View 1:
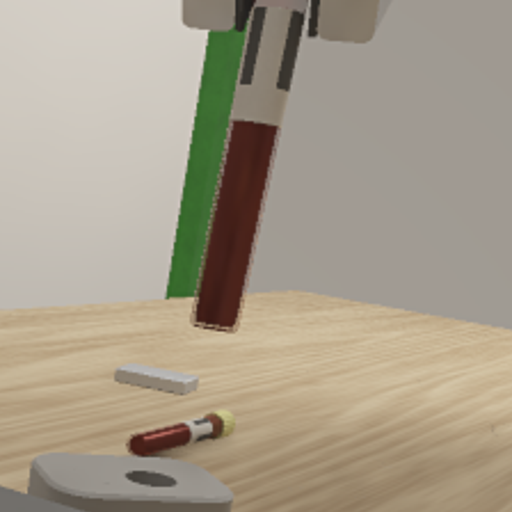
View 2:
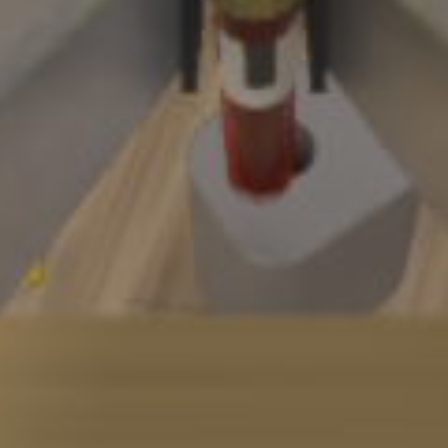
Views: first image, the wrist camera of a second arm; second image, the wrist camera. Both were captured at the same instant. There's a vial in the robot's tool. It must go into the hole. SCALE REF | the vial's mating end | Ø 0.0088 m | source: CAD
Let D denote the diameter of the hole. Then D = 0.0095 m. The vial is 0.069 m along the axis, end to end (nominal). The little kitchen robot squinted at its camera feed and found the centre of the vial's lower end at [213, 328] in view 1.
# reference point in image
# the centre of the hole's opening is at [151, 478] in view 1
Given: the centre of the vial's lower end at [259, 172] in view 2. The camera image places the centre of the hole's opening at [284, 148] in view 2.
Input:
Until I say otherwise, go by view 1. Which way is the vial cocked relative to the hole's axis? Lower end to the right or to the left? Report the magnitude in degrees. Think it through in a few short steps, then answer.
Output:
Lower end at [213, 328]
50 mm back along its center line: [276, 20]
If it were straight, that would be at [270, 16]
The difference has a component of 7.3 px to the right
At about 6.18 px/mm, that's 7.3 / 6.18 = 1.2 mm
Its top leans asin(1.2 / 50) = 1° that way, so its lower end points to the left
Answer: 1 degree left
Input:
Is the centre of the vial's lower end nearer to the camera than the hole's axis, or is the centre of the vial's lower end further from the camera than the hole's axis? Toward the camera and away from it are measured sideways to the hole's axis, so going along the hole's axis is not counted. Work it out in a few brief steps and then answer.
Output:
View 1: lower end at [213, 328], hole at [151, 478]
View 2: lower end at [259, 172], hole at [284, 148]
Let g be the gap along the axis, d the offset away from view 1's camera, and s the offset to the right in view 1
s ≈ 6.3 mm
In view 1 it looks 28.2 mm out along the axis: 0.96 g + 0.26 d = 28.2
In view 2 it looks -3.1 mm out along the axis: 0.4 g - 0.89 d - 0.21 s = -3.1
Solving: g = 25.7 mm, d = 13.5 mm
Answer: further
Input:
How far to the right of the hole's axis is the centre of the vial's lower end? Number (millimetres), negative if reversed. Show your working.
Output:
Lower end at [213, 328], hole at [151, 478]
Gap along the axis ≈ 25.6 mm
Pushed straight in, it lands at [188, 465]
Its miss has a component of 34.5 px to the right
Scale that way ≈ 5.46 px/mm
Offset = 34.5 / 5.46 = 6.3 mm
Answer: 6.3
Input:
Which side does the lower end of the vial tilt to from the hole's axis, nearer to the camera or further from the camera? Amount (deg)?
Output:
4 degrees nearer
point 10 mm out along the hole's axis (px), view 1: [160, 424]
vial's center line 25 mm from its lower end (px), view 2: [258, 100]
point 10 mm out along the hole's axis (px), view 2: [285, 119]
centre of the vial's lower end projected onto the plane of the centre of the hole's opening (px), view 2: [259, 242]
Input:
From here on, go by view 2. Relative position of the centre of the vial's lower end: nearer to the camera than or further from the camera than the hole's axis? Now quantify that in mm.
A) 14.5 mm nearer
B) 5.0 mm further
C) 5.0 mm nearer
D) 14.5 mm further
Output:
A
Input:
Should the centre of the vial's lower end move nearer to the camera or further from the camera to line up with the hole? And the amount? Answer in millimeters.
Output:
14.5 mm further
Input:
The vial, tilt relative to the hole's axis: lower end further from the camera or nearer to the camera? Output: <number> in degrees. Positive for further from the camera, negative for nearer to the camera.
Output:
4
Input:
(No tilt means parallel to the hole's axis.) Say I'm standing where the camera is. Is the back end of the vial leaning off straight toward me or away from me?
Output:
Toward
